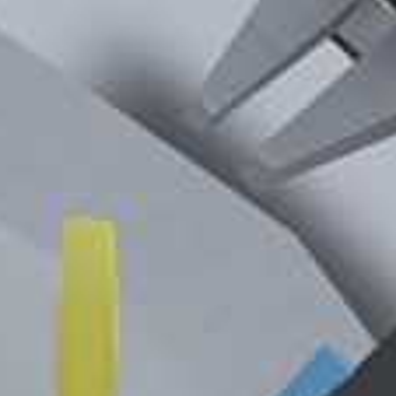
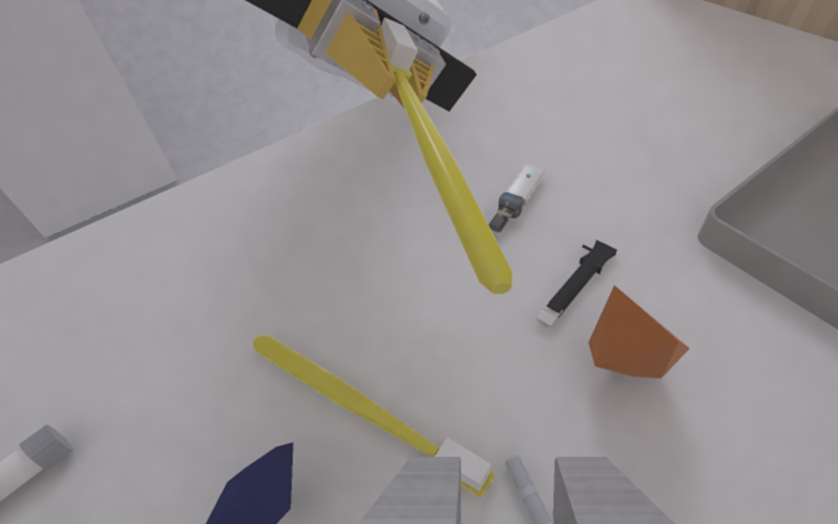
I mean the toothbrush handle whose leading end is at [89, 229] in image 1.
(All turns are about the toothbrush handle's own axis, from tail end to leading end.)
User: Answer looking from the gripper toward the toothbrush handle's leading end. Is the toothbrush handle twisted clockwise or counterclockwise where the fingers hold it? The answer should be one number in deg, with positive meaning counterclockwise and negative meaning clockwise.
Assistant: -10
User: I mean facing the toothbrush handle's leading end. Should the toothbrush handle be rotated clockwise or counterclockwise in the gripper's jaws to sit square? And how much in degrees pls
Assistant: clockwise, 10°
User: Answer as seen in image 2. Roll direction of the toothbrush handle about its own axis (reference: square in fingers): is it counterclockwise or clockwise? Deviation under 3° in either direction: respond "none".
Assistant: counterclockwise
